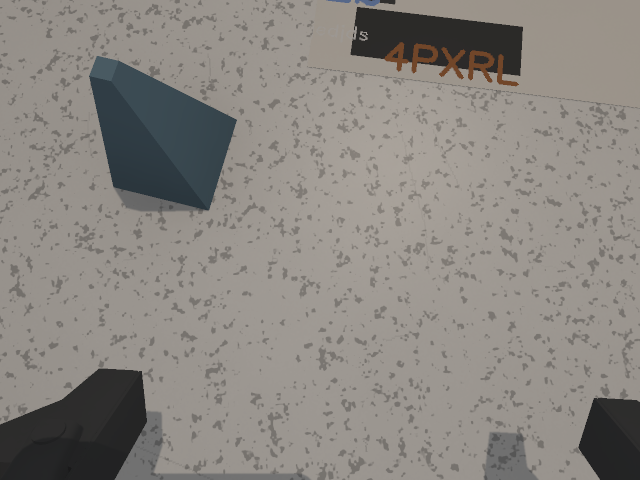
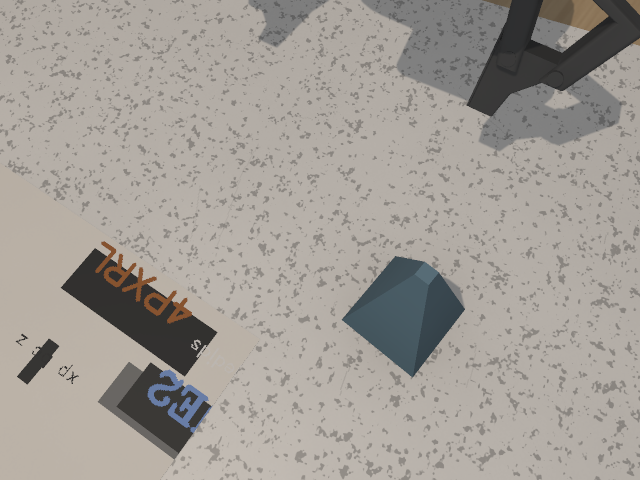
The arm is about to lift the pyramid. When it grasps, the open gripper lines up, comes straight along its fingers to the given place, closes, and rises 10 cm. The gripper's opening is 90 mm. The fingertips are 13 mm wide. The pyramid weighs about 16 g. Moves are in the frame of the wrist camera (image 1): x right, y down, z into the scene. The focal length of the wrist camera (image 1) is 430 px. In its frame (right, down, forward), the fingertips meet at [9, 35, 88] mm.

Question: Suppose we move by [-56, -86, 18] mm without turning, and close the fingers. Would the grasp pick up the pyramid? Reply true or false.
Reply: false

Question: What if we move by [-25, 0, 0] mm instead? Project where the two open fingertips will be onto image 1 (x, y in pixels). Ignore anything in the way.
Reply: [22, 396] and [461, 423]
